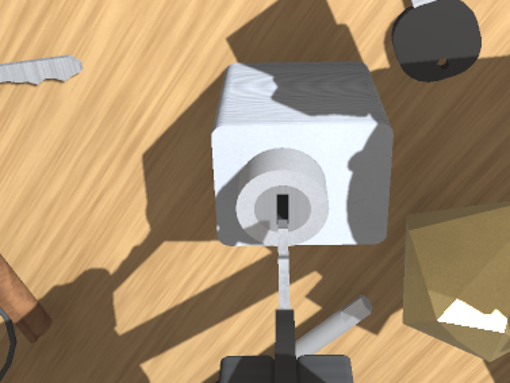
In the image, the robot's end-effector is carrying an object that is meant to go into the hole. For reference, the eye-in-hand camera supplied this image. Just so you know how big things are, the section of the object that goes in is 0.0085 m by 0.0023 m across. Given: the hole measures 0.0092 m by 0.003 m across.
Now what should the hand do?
It's lined up and straight, so push it straight in.
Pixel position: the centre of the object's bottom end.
(282, 224)
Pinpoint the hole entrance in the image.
(282, 209)
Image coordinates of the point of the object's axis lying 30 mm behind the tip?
(284, 335)
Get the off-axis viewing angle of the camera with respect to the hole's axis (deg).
39°
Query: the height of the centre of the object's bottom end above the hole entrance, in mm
5.8 mm
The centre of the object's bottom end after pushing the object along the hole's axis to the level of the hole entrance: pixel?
(282, 208)
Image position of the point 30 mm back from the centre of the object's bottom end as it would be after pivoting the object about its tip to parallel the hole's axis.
(284, 335)
